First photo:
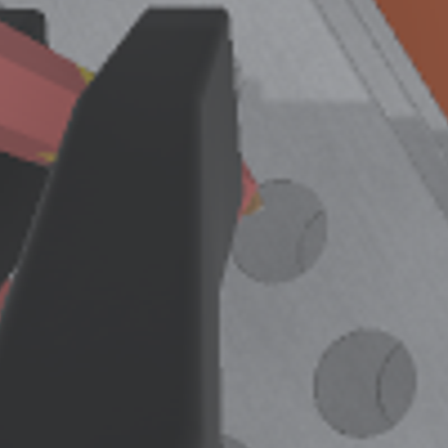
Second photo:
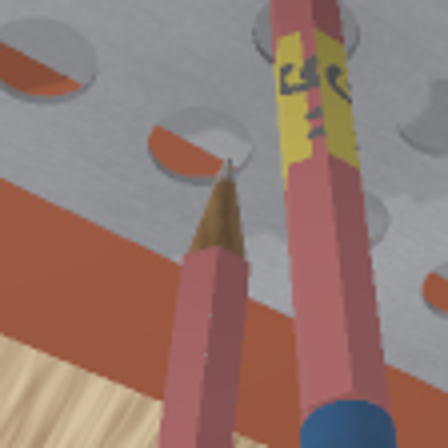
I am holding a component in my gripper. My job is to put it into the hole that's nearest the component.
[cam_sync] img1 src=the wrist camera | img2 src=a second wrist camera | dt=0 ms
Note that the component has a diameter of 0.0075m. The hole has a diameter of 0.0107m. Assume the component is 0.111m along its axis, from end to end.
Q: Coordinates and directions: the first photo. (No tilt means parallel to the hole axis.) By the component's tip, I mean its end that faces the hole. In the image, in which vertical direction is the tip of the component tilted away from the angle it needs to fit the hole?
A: Down

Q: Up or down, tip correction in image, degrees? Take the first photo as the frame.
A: Up 2°

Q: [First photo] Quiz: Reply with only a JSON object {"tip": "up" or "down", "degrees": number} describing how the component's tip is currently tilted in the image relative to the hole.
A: {"tip": "down", "degrees": 2}

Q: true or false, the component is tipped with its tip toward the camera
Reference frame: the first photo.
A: false

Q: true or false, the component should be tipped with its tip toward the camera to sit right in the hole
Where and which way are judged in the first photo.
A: true

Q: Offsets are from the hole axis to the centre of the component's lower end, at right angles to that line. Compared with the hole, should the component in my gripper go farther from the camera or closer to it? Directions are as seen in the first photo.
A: It should go closer to the camera.

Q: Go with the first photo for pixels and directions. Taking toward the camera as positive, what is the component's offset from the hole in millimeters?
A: -2.6 mm

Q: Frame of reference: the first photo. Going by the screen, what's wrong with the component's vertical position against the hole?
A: It's high

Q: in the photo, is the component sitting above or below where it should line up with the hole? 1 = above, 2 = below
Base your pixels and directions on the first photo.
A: 1
